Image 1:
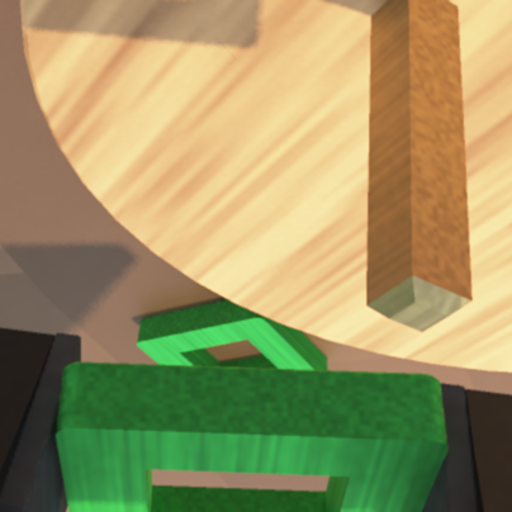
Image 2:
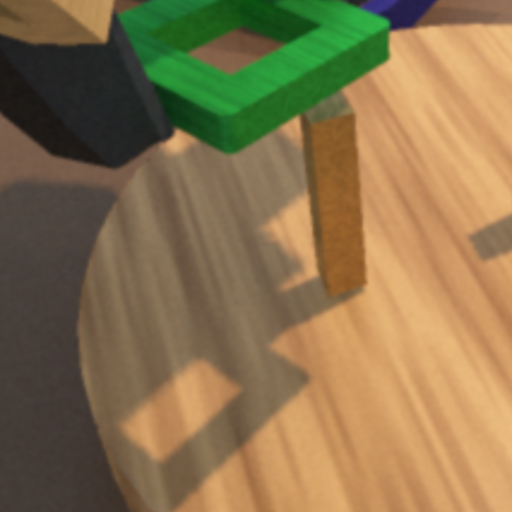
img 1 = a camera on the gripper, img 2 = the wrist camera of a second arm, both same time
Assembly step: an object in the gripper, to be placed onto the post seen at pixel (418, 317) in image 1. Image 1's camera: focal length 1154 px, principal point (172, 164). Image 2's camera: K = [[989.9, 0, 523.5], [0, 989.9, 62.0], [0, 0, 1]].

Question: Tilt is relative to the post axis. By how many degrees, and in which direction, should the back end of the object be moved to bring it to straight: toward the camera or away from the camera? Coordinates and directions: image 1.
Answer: 2°, away from the camera
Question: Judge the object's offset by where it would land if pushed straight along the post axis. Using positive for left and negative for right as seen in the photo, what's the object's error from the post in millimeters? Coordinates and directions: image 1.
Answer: +13.5 mm
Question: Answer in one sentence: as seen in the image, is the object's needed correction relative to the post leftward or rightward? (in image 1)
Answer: Its needed correction is rightward.
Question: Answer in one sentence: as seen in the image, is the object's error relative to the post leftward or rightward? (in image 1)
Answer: Its error is leftward.
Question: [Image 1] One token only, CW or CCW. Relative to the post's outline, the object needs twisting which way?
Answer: CW
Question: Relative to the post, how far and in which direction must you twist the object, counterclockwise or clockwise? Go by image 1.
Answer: Twist it 29° clockwise.
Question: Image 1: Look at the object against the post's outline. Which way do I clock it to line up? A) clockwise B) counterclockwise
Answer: A
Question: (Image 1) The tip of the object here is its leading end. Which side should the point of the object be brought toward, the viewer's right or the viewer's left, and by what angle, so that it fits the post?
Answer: The viewer's right, 5°
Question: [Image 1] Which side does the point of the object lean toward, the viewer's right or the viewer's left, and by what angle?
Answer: The viewer's left, 5°
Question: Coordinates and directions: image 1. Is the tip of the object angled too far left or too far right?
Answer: Too far left
